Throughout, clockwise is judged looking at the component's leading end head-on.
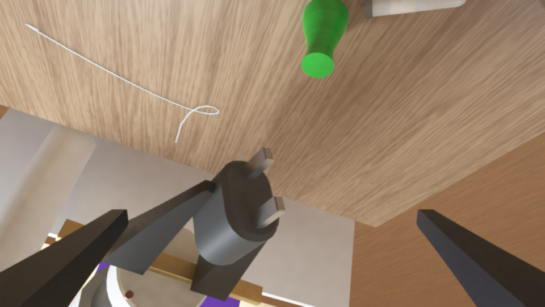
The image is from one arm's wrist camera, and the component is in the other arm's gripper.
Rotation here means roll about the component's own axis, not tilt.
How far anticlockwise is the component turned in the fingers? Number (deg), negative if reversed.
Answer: 21
